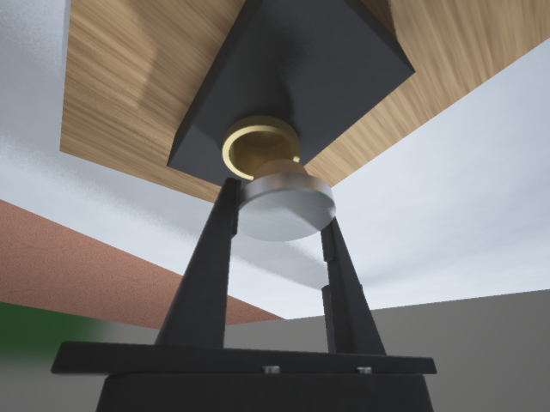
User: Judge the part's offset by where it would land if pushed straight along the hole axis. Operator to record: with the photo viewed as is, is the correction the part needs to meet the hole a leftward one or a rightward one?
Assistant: Leftward
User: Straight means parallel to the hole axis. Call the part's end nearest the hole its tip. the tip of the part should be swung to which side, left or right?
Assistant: right
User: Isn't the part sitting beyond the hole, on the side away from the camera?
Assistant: Yes
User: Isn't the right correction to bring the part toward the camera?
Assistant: Yes
